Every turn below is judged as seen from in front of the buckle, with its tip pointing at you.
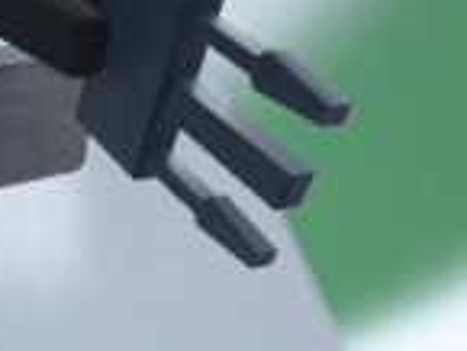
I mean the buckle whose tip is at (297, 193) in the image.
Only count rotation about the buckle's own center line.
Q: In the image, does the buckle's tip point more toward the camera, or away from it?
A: Toward

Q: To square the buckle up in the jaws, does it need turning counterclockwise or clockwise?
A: Counterclockwise
